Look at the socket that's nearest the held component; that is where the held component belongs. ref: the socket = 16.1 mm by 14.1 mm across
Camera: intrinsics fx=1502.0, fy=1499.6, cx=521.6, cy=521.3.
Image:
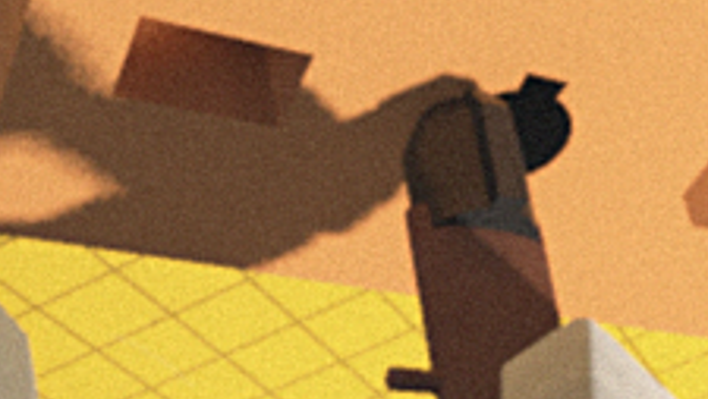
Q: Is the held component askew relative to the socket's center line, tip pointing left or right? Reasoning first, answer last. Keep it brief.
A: Tip at (455, 124)
20 mm back along its center line: (486, 285)
If it were straight, that would be at (493, 277)
The difference has a component of 8.8 px left
At about 10.2 px/mm, that's 8.8 / 10.2 = 0.9 mm
Its tail end leans asin(0.9 / 20) = 3° that way, so its tip points right
Answer: right
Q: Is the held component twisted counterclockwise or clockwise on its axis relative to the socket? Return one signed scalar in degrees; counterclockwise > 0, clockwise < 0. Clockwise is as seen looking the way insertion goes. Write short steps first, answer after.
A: Across its tip, its midline runs from (418, 117) to (491, 130)
Matched to the socket, that would run from (419, 116) to (490, 131)
So it's rolled about 2° counterclockwise
Answer: 2
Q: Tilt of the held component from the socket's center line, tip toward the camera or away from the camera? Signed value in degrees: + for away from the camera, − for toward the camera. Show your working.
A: Tip at (455, 124)
20 mm back along its center line: (486, 285)
If it were straight, that would be at (493, 277)
The difference has a component of 6.8 px away from the camera
At about 6.07 px/mm, that's 6.8 / 6.07 = 1.1 mm
Its tail end leans asin(1.1 / 20) = 3° that way, so its tip points toward the camera
Answer: -3
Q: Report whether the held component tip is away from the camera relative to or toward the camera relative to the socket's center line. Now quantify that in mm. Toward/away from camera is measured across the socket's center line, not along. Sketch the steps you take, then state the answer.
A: Tip at (455, 124), socket at (508, 137)
Gap along the axis ≈ 0.4 mm
Pushed straight in, it lands at (454, 121)
Its miss has a component of 29.8 px toward the camera
Scale that way ≈ 6.5 px/mm
Offset = 29.8 / 6.5 = 4.6 mm
Answer: toward, 4.6 mm
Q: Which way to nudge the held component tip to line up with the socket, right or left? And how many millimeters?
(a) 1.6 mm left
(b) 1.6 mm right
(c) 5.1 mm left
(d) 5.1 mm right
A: d
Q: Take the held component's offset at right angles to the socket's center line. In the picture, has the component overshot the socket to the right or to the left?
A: It has overshot to the left.
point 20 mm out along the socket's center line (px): (548, 287)
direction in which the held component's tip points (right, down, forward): [-0.17, -0.90, 0.40]
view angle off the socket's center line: 49°
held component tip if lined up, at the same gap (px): (509, 140)
